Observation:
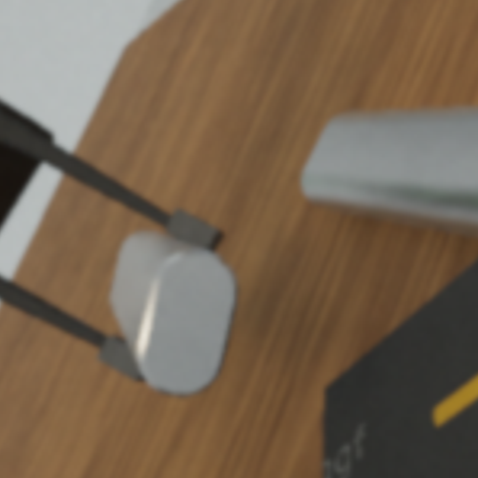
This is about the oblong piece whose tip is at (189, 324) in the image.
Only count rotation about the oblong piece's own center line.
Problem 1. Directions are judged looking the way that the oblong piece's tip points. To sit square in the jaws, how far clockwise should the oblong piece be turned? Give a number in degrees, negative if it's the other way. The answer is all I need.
-15

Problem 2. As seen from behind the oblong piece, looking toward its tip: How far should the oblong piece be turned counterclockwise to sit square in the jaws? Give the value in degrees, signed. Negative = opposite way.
15

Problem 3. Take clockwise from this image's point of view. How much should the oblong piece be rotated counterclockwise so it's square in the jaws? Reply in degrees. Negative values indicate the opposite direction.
-15

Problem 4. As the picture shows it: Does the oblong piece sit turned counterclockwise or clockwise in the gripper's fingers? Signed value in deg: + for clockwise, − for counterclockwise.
-15
